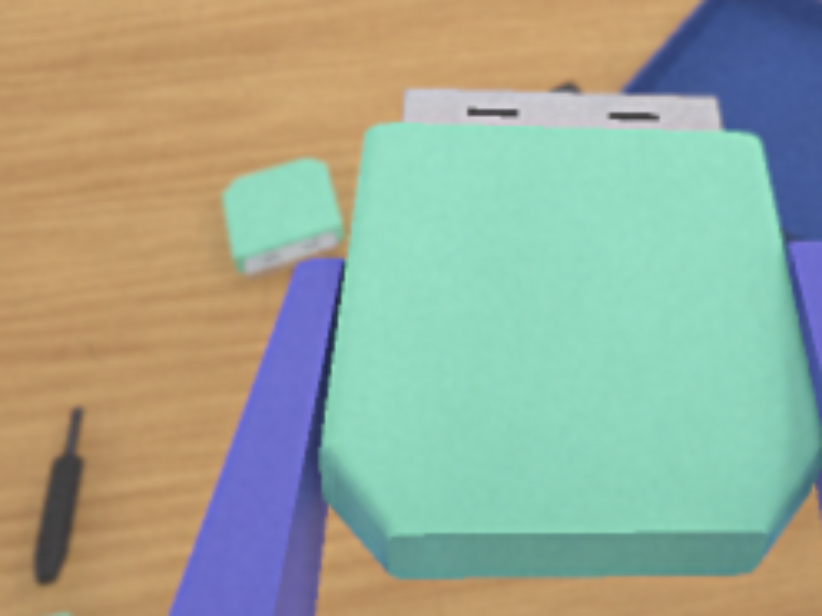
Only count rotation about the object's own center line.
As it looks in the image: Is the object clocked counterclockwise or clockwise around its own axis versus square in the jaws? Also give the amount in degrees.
5.8° clockwise
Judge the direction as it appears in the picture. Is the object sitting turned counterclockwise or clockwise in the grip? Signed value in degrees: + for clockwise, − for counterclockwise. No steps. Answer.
5.8
